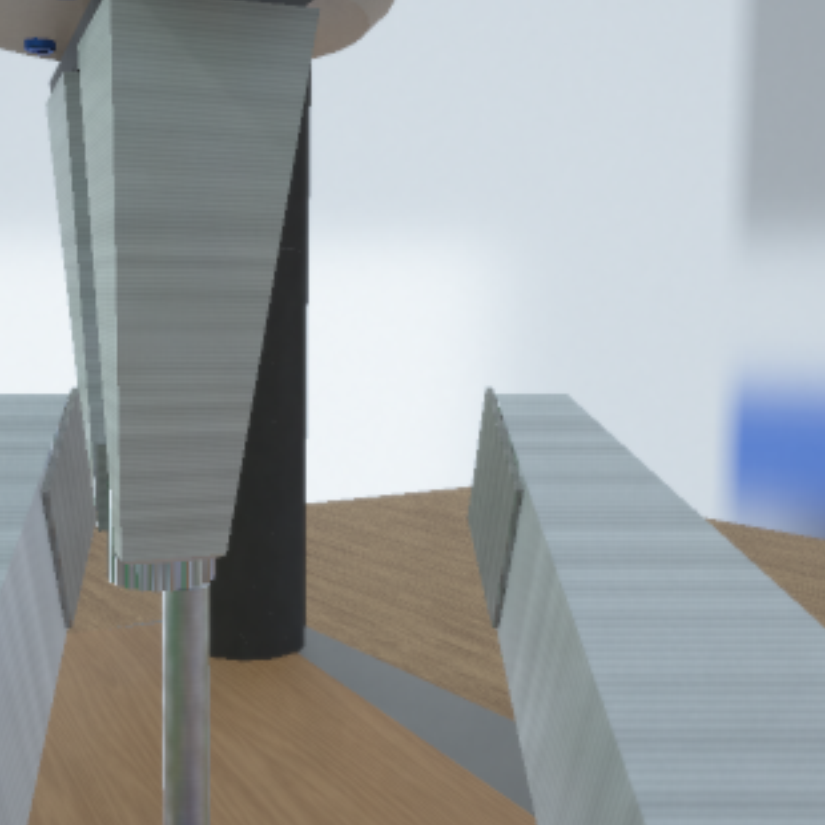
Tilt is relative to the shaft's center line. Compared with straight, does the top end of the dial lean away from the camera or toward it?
toward

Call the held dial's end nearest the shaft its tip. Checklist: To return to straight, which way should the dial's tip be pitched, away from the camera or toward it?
The tip should be pitched 2° toward the camera.

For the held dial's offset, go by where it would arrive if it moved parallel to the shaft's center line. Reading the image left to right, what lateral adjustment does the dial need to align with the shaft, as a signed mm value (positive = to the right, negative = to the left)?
+3.8 mm

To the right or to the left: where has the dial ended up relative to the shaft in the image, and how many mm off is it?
To the left, 3.8 mm
